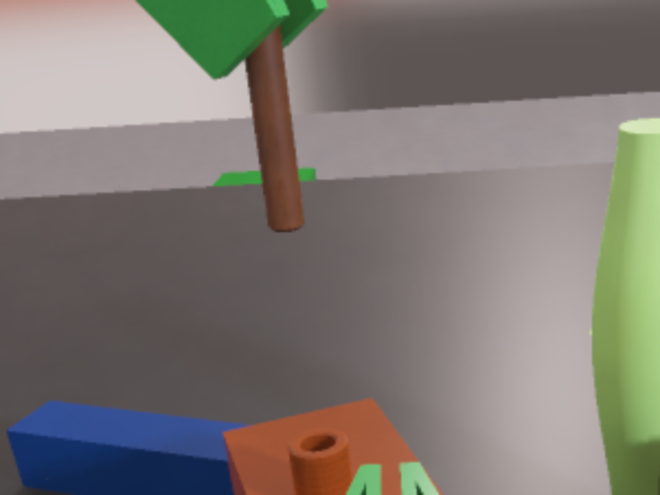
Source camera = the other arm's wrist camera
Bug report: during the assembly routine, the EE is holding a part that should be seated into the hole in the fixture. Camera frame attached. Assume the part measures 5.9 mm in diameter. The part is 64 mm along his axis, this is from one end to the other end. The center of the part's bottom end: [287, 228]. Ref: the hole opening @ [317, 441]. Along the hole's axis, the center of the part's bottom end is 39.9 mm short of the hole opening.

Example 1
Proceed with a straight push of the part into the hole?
Yes. It's lined up and straight, so push it straight in.

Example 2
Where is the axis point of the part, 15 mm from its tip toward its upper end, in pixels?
[274, 135]

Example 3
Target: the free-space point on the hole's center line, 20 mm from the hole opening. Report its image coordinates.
[303, 340]

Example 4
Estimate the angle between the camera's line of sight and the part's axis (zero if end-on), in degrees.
73.3

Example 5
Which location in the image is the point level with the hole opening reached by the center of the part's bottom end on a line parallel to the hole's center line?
[316, 440]

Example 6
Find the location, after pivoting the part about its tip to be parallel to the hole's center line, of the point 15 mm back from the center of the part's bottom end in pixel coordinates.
[273, 135]

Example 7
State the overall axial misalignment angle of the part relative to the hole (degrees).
0.4

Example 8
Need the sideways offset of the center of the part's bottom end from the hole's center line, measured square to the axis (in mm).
0.2
